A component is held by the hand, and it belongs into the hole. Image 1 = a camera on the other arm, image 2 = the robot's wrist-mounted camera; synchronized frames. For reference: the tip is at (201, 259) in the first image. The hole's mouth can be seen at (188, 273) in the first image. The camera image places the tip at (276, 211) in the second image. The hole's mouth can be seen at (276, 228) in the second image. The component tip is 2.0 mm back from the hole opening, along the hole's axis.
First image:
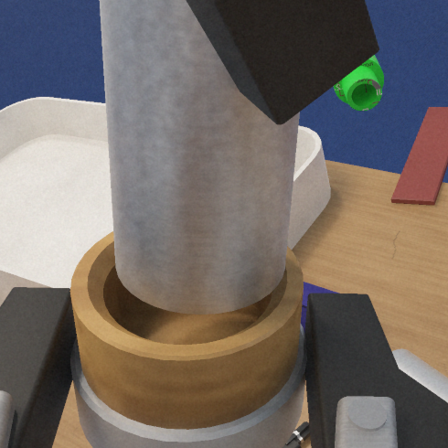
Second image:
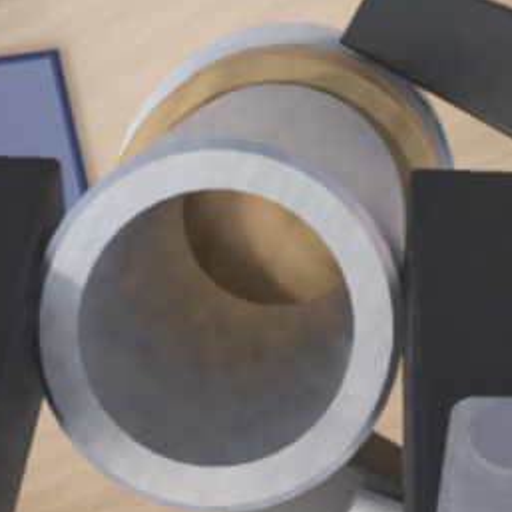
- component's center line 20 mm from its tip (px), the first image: (203, 130)
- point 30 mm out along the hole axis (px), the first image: (182, 75)
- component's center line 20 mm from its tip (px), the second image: (255, 252)
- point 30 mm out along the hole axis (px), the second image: (249, 313)
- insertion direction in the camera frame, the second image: [-0.01, -0.01, 1.00]
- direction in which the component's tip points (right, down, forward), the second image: [0.00, 0.03, 1.00]
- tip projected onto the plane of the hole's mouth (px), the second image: (277, 207)
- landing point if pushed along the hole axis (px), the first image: (201, 270)
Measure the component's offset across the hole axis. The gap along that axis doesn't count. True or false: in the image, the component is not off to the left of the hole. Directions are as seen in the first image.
True
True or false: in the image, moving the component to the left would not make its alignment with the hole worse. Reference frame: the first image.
True
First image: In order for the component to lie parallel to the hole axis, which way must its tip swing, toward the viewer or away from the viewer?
away
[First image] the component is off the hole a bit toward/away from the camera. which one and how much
away, 1 mm
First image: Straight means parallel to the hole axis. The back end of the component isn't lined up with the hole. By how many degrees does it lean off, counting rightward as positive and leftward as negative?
+1.7°
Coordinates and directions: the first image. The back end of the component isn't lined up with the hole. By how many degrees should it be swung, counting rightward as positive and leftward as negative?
-1.7°
